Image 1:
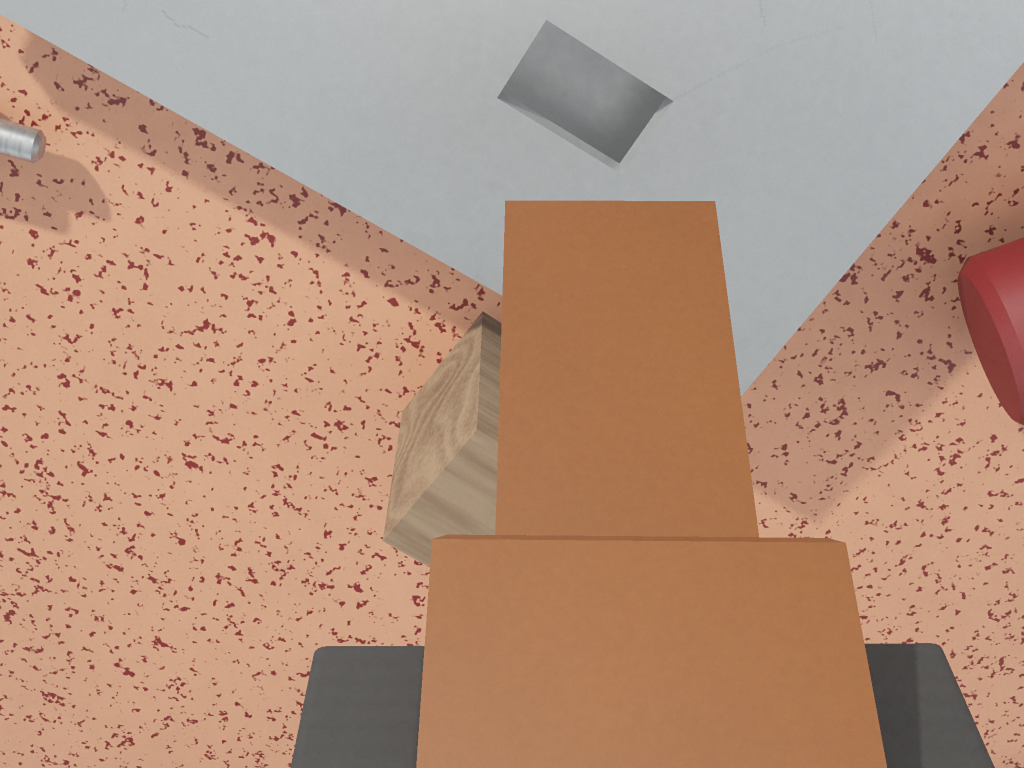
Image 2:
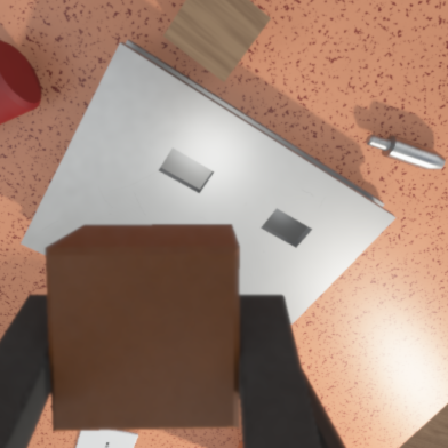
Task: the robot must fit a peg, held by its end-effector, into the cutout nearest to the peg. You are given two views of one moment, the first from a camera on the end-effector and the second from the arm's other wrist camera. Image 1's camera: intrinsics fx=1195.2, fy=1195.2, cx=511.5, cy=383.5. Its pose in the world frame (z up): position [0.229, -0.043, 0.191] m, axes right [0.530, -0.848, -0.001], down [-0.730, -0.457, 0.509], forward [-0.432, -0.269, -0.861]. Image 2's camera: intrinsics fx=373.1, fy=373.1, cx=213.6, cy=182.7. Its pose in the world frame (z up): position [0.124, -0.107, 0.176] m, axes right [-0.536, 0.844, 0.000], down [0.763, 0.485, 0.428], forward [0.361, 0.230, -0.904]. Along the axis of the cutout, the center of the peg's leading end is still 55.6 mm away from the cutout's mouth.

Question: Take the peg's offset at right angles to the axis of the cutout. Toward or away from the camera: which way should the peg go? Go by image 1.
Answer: Away from the camera
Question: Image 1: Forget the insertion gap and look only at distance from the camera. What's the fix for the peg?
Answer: Move it away from the camera.
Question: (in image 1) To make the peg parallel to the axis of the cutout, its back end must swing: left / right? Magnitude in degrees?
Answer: Right, 5 deg
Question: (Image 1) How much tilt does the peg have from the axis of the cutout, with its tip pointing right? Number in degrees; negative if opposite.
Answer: 5
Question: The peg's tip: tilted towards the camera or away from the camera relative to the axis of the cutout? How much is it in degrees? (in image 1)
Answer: Towards, 20 deg
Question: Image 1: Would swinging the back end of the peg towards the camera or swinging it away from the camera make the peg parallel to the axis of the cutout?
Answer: Towards
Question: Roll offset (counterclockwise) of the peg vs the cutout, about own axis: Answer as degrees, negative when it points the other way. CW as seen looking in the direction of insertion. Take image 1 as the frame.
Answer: 32
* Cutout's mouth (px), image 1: [585, 99]
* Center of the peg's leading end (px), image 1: [606, 244]
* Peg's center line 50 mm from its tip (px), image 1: [627, 684]
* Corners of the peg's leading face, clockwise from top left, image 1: [505, 200], [715, 201], [701, 285], [506, 284]
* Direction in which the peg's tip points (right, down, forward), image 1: [0.02, -0.78, 0.63]
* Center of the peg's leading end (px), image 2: [177, 242]
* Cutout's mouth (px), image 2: [186, 171]
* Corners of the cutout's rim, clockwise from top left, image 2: [172, 147], [214, 171], [199, 193], [158, 170]
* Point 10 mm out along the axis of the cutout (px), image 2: [184, 180]
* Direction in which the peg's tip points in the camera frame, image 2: [-0.02, -0.08, 1.00]
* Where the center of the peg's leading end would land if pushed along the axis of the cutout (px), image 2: [187, 174]
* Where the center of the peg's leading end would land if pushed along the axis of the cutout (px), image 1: [581, 89]
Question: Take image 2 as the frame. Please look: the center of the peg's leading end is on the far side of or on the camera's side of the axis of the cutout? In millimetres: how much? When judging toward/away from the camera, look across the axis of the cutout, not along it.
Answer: Far side, 1.4 mm
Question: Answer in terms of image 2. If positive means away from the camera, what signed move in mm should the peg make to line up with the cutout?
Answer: -1.4 mm
